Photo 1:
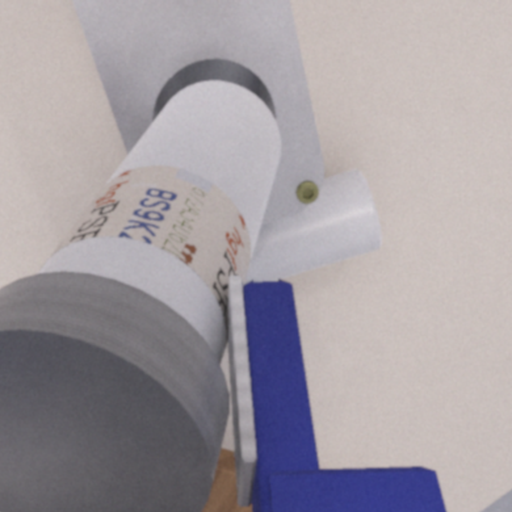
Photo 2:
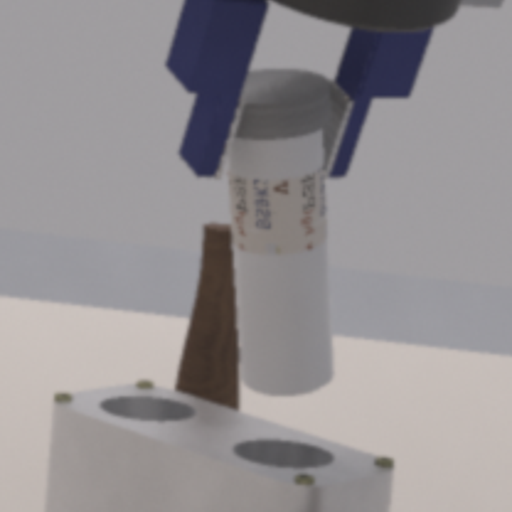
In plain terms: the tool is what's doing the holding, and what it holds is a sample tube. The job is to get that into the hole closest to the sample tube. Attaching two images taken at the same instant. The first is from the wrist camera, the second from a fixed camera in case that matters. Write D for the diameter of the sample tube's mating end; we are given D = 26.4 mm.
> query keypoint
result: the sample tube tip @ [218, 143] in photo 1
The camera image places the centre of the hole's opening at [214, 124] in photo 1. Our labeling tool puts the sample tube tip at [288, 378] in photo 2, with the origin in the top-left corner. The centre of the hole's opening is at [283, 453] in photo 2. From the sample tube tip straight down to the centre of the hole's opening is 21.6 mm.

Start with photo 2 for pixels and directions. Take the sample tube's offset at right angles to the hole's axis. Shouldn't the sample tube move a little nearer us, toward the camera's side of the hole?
Yes

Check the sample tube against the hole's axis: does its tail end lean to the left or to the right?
left

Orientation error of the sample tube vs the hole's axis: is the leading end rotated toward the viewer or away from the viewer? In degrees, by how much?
12° away

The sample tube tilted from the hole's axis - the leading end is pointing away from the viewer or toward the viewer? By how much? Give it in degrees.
12° away
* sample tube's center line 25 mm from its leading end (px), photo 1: [192, 195]
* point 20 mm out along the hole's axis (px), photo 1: [217, 148]
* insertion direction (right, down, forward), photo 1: [-0.02, -0.50, 0.86]
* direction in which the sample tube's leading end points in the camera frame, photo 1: [0.21, -0.57, 0.79]
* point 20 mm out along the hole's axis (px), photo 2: [290, 385]
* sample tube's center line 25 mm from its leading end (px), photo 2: [283, 297]
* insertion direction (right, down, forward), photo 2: [-0.10, 0.98, 0.14]
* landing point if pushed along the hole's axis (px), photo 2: [280, 452]
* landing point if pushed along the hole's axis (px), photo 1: [214, 117]

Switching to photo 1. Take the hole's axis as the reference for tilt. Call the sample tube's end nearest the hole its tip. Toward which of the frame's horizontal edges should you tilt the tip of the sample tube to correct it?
Toward the bottom edge

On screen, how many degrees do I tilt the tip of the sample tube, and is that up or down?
5°, down
